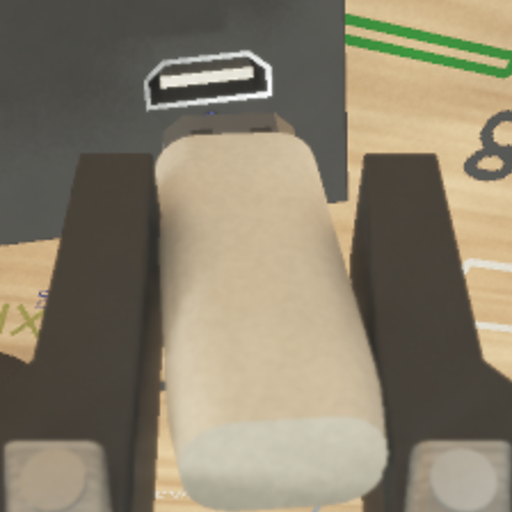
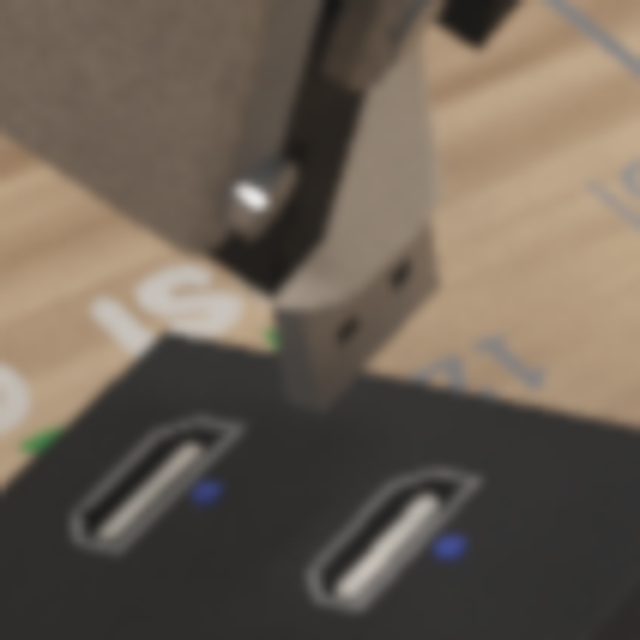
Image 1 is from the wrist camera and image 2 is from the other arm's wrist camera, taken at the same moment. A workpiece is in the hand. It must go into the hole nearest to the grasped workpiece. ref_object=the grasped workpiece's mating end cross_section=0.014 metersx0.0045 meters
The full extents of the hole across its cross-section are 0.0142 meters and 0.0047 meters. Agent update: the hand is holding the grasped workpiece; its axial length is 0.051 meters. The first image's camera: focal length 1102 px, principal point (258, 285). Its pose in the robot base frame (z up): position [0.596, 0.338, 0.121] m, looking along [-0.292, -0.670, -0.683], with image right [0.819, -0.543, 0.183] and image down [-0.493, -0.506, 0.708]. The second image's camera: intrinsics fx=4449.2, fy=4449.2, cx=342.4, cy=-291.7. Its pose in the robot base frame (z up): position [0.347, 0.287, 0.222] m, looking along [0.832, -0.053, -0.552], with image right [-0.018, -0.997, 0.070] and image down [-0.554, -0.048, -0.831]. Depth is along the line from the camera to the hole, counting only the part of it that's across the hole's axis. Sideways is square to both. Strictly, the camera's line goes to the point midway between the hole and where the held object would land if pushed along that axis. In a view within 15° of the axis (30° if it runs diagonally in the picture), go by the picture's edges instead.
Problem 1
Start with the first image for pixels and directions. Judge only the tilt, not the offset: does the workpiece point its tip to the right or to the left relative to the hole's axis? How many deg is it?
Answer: right, 6°

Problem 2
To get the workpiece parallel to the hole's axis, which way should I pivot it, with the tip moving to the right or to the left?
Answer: left

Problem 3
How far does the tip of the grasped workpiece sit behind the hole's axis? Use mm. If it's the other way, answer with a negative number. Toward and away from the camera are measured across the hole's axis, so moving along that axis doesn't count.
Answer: 0.8

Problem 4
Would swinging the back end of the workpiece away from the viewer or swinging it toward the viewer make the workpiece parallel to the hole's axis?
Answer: toward

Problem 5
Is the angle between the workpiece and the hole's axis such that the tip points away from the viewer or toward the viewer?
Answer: toward

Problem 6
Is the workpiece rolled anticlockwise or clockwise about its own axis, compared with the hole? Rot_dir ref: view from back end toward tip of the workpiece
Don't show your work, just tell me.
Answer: clockwise
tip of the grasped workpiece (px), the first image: (228, 131)
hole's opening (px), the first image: (208, 79)
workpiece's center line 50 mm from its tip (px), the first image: (283, 460)
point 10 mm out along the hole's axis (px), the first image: (220, 107)
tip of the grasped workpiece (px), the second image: (354, 342)
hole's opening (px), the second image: (385, 536)
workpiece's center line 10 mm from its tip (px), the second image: (335, 223)
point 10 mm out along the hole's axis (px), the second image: (359, 412)
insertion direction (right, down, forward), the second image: [0.18, 0.90, 0.41]
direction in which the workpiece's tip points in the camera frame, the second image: [0.12, 0.84, 0.53]
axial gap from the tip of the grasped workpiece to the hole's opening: 15.6 mm
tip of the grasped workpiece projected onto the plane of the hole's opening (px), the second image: (395, 538)
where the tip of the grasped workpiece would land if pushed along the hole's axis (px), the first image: (208, 85)
